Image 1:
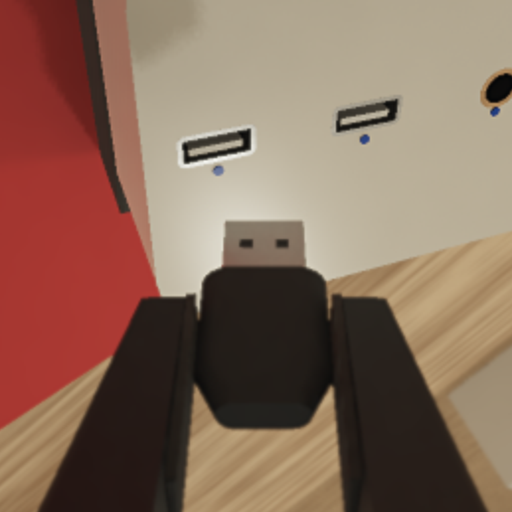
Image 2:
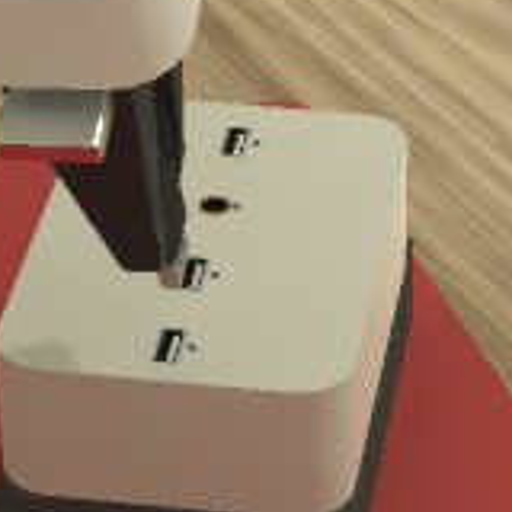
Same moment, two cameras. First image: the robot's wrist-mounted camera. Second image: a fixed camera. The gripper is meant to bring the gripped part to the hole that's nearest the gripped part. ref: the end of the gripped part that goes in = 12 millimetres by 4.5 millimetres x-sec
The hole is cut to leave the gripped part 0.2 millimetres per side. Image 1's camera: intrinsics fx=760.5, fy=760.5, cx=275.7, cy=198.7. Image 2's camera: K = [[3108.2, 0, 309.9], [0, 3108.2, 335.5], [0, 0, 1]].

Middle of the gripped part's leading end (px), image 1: [264, 231]
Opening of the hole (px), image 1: [217, 146]
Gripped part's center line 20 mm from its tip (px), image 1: [263, 325]
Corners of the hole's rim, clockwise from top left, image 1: [181, 141], [251, 127], [251, 150], [183, 164]
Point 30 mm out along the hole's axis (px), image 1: [280, 264]
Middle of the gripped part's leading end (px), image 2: [175, 267]
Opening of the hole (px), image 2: [169, 345]
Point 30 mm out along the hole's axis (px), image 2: [165, 234]
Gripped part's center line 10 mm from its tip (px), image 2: [167, 240]
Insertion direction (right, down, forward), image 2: [0.00, 0.81, 0.59]
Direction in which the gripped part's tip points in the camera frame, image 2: [0.12, 0.56, 0.82]
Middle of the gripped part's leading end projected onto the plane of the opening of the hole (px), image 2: [177, 344]
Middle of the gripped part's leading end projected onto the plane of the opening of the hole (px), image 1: [222, 153]
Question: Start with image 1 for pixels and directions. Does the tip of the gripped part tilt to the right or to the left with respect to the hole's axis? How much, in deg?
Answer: Right, 18 deg
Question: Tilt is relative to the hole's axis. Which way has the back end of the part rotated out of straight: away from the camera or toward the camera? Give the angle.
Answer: Toward the camera, 11°
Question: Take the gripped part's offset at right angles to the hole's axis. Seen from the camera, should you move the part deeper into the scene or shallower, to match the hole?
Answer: Shallower
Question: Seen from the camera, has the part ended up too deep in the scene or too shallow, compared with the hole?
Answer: Too deep
